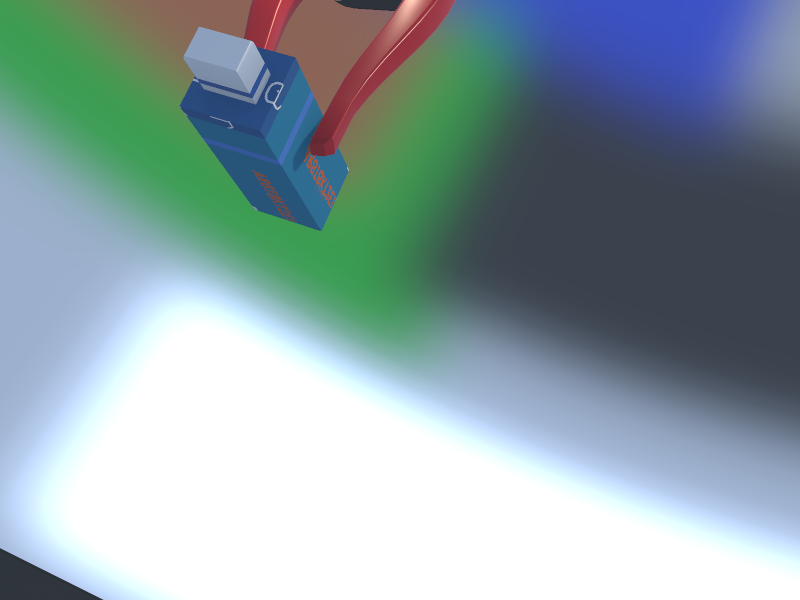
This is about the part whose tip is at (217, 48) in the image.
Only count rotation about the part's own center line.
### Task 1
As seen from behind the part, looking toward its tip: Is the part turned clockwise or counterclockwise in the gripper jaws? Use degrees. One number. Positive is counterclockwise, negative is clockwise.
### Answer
+11
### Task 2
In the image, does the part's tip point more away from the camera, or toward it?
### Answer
Toward
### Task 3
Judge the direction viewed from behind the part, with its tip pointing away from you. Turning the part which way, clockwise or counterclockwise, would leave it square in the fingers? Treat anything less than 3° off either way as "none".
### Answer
Clockwise
